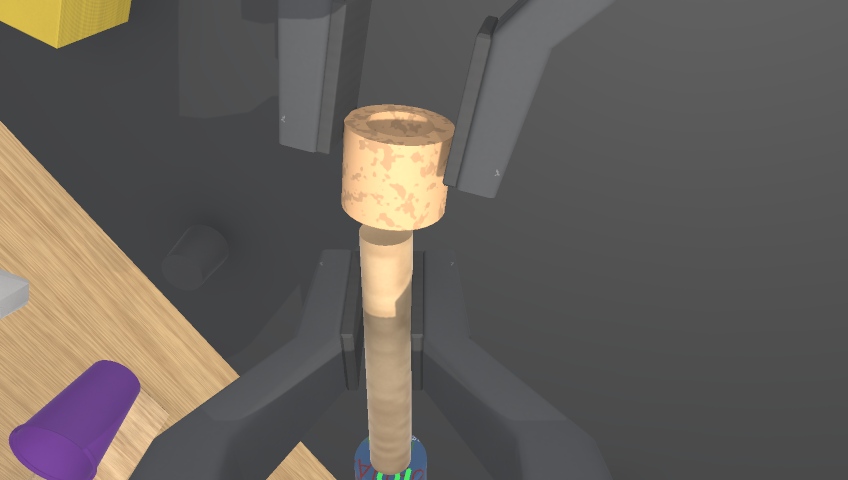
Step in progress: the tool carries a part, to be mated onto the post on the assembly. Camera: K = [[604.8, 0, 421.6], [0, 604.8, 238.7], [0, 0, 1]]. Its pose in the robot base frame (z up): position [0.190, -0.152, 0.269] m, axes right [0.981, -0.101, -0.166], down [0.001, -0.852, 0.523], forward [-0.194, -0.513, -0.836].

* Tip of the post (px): (386, 230)
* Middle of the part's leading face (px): (393, 205)
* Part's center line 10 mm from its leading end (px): (397, 154)
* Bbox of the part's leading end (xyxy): [341, 182, 444, 231]
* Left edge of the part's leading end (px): (341, 202)
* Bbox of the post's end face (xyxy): [359, 217, 412, 245]
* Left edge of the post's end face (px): (359, 231)
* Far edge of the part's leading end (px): (392, 182)
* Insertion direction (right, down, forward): [-0.02, 0.84, 0.55]
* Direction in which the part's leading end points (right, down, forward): [-0.10, 0.85, 0.52]
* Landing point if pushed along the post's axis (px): (393, 232)
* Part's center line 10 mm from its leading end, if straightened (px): (392, 155)
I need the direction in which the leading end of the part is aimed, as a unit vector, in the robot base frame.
[-0.20, -0.98, 0.03]
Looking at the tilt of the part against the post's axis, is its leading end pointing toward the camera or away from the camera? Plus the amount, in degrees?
2° toward
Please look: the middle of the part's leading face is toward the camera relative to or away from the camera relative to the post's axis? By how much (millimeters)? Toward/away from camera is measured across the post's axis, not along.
0.5 mm toward
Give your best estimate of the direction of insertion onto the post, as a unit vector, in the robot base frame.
[-0.12, -0.99, -0.02]
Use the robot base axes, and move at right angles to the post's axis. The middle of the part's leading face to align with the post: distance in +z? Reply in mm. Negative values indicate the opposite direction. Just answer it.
-0.2
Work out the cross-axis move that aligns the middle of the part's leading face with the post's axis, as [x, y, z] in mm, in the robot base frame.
[-1.5, 0.2, -0.2]
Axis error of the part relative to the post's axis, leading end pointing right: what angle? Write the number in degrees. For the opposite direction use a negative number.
-5
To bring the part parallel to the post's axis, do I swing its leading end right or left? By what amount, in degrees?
5° right
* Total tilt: 5°
